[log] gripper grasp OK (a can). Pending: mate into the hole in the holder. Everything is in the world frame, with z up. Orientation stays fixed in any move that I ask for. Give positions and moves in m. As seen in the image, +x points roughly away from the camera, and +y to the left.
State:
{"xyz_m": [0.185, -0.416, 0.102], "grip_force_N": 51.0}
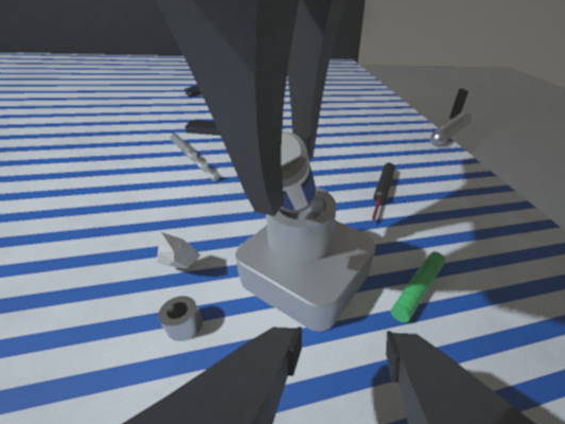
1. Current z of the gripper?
0.102 m

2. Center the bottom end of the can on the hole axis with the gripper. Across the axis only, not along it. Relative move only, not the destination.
[0.000, -0.003, 0.000]

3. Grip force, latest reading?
51.0 N

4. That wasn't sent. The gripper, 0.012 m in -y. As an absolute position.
[0.185, -0.428, 0.102]
